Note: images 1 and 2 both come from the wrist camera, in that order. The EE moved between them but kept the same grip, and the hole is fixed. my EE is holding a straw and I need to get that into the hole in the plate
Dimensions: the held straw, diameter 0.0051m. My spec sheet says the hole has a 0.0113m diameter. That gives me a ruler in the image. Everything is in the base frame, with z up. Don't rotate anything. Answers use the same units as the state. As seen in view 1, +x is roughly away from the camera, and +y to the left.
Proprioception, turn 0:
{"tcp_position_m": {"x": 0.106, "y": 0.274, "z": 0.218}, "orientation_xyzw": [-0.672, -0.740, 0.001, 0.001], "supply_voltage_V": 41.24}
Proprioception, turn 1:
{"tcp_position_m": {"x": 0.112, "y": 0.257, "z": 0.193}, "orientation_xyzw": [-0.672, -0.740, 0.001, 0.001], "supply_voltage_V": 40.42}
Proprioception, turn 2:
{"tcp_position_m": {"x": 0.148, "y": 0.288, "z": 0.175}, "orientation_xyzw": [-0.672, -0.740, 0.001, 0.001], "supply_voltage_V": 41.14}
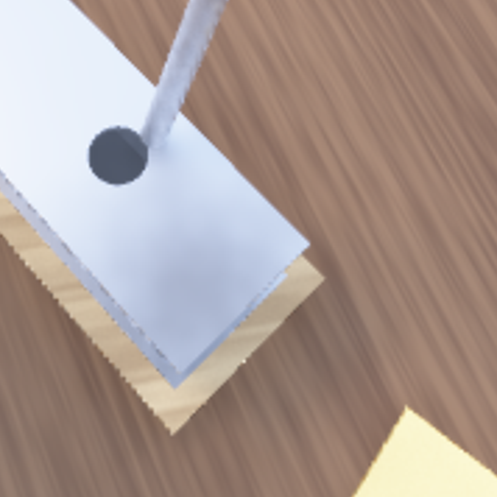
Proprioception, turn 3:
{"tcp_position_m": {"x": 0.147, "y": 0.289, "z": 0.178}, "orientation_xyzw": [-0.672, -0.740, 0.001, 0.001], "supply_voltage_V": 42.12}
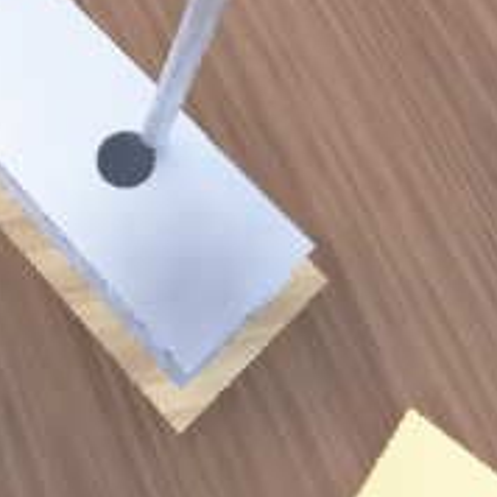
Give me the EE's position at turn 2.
{"x": 0.148, "y": 0.288, "z": 0.175}
